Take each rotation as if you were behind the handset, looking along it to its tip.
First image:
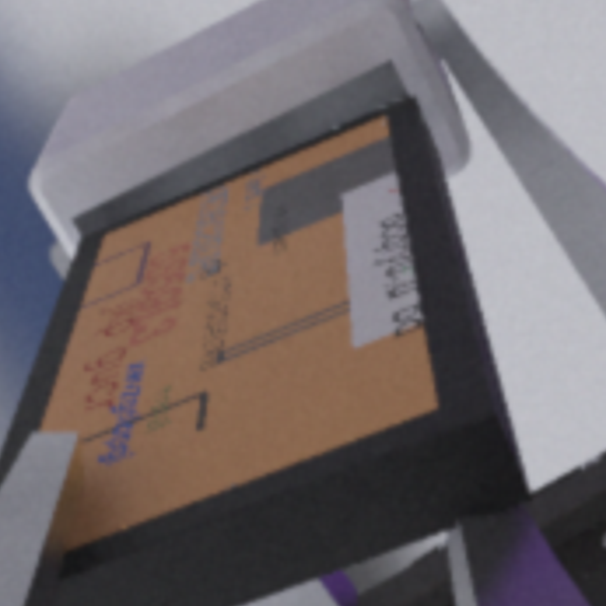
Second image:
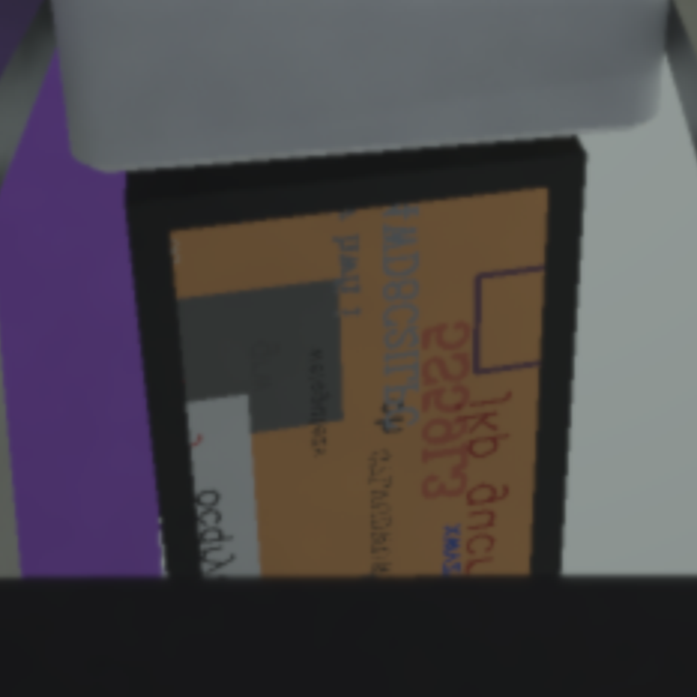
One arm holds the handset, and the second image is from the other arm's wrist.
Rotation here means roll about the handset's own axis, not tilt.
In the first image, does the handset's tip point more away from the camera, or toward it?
away
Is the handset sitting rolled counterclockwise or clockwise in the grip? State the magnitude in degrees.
23.7 degrees counterclockwise
